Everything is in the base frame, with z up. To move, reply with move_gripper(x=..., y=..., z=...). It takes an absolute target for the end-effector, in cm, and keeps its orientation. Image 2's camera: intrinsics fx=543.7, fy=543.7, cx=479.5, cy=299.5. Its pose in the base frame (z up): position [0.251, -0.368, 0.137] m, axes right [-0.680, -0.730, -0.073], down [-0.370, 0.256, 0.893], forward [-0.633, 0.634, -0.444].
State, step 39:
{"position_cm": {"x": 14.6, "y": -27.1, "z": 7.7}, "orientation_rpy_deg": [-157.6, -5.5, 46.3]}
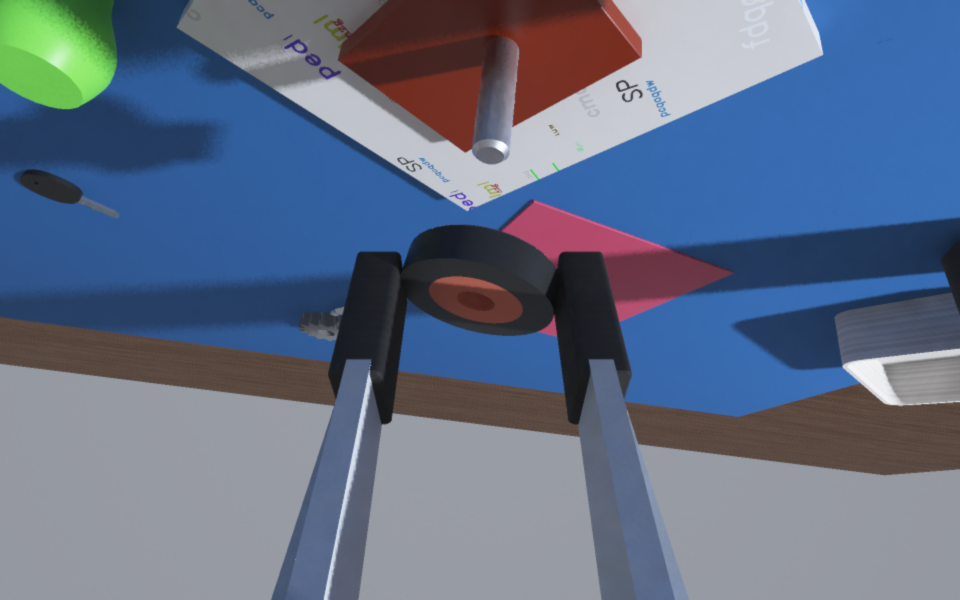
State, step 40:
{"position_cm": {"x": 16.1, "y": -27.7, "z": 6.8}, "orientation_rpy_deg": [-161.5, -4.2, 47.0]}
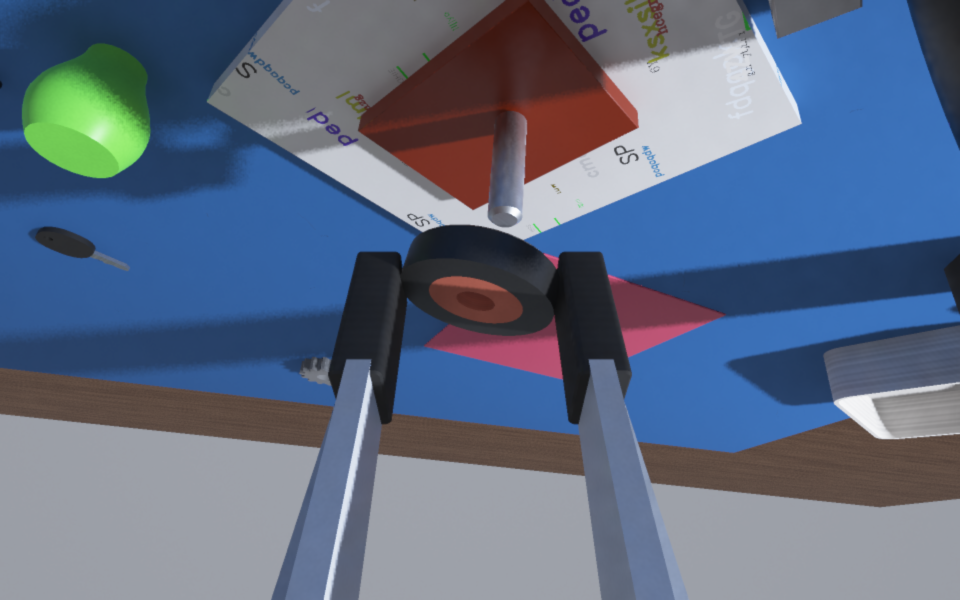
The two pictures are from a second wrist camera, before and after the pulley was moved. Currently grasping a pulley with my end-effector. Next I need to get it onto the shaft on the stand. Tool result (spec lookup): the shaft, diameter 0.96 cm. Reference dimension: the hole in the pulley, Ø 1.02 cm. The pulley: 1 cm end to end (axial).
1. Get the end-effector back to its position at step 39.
move_gripper(x=14.6, y=-27.1, z=7.7)

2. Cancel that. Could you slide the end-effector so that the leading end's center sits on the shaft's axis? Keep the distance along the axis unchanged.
move_gripper(x=16.0, y=-28.2, z=6.8)

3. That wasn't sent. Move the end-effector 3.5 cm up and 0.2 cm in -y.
move_gripper(x=16.1, y=-27.9, z=10.3)
